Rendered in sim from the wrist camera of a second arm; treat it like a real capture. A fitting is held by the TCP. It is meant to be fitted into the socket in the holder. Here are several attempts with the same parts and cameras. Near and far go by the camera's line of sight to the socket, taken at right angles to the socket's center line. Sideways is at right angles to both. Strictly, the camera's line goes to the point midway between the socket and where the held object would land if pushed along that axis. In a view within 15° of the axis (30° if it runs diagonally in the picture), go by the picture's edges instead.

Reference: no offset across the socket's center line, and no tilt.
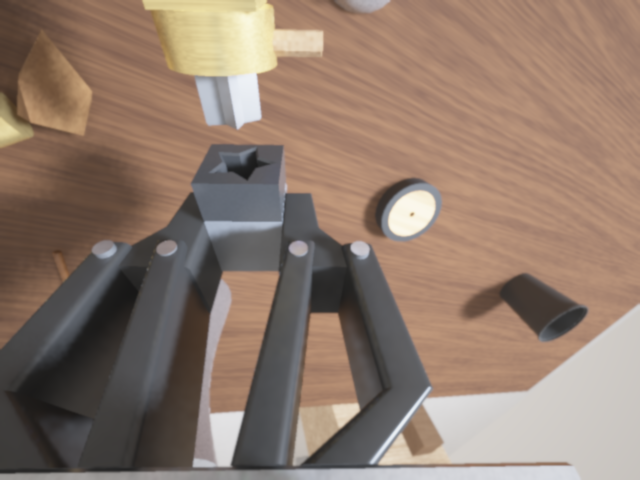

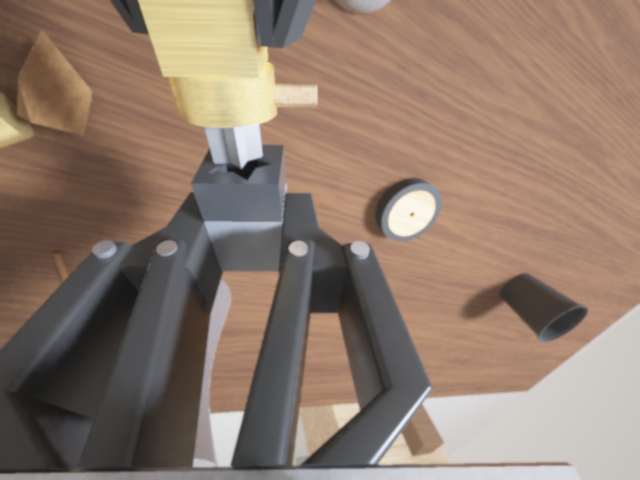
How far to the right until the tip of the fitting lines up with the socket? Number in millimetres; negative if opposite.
0.7
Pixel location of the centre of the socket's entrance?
[241, 162]
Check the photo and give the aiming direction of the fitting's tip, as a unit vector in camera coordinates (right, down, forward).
[-0.02, 0.70, 0.71]
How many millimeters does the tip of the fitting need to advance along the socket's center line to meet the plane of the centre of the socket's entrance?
1.6 mm

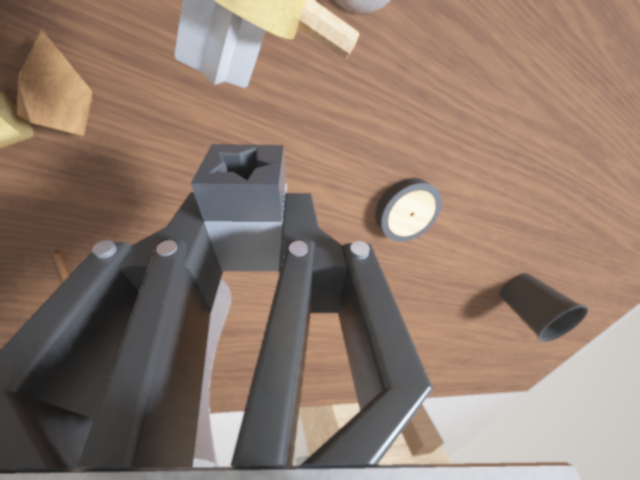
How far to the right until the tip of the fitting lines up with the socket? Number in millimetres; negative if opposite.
2.4
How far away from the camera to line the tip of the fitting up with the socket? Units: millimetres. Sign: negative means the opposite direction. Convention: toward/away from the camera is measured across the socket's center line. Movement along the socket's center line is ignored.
8.6
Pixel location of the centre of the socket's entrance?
[241, 162]
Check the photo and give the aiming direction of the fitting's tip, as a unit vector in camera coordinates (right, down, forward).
[-0.47, 0.62, 0.62]
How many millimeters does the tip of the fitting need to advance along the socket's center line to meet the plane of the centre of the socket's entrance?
24.1 mm

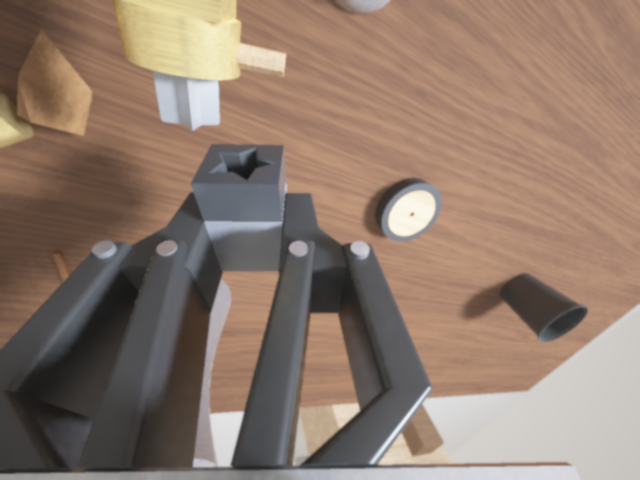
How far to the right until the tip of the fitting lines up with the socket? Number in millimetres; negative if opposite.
9.7
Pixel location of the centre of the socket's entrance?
[241, 162]
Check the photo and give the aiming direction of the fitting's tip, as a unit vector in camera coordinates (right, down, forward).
[-0.19, 0.73, 0.66]
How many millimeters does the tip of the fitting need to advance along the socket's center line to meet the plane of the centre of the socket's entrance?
11.3 mm

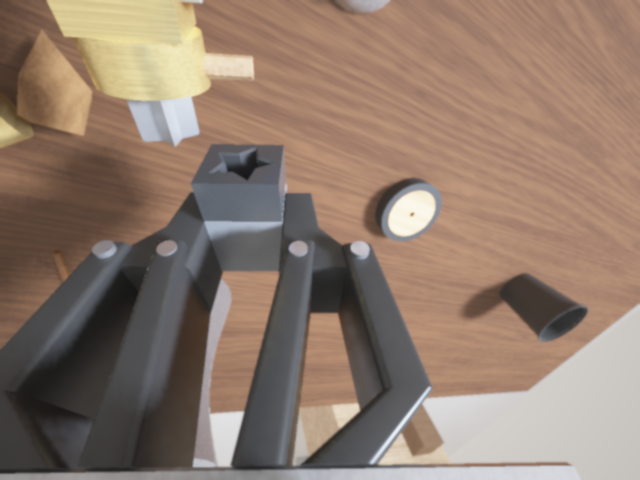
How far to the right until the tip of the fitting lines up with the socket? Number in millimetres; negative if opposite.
15.0
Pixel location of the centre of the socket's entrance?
[241, 162]
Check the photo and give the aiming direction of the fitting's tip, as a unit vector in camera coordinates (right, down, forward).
[-0.09, 0.65, 0.75]
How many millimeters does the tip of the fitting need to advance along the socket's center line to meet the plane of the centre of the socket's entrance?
8.3 mm

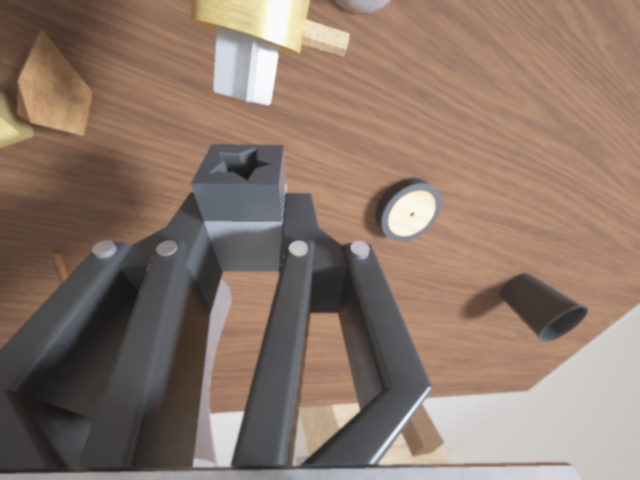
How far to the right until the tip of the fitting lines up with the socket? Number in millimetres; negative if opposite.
-2.6
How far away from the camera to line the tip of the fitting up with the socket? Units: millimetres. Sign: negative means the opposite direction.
-0.1
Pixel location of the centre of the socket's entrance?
[241, 162]
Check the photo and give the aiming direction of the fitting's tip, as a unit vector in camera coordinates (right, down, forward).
[-0.24, 0.86, 0.46]
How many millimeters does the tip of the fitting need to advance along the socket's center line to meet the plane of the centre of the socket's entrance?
16.2 mm

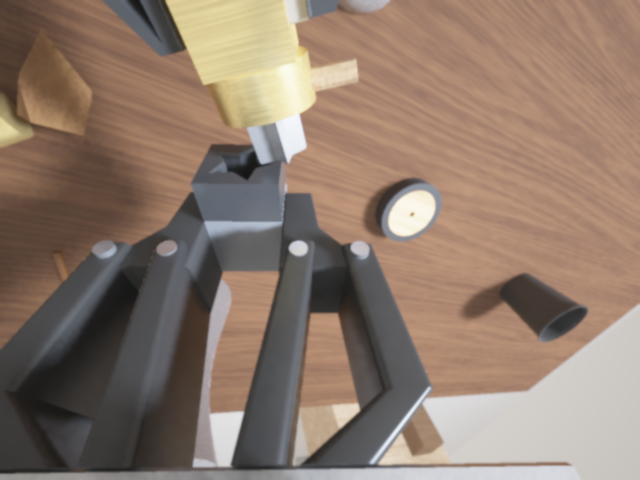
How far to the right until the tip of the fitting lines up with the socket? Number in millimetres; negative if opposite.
-10.9
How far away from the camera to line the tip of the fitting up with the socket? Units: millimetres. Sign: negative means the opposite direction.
2.6
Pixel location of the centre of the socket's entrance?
[241, 162]
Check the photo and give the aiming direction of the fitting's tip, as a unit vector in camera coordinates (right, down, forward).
[0.20, 0.67, 0.71]
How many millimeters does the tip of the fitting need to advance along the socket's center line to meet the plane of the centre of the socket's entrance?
3.2 mm

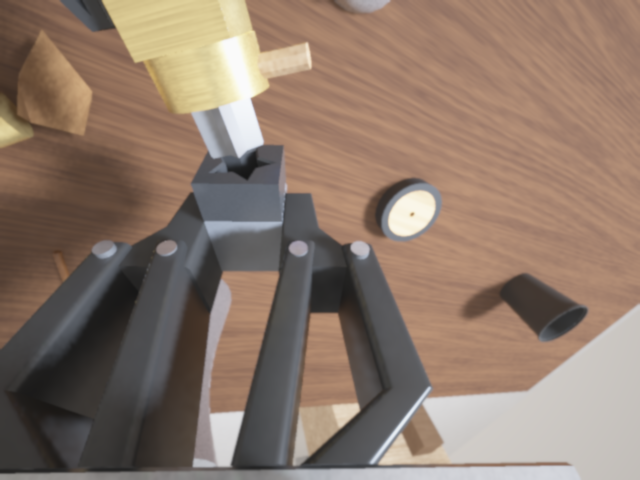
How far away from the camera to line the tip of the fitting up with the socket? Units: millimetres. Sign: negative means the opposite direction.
5.0
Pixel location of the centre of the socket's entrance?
[241, 162]
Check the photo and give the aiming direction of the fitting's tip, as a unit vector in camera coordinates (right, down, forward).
[0.19, 0.74, 0.65]
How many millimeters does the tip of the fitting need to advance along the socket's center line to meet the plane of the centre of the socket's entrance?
6.5 mm
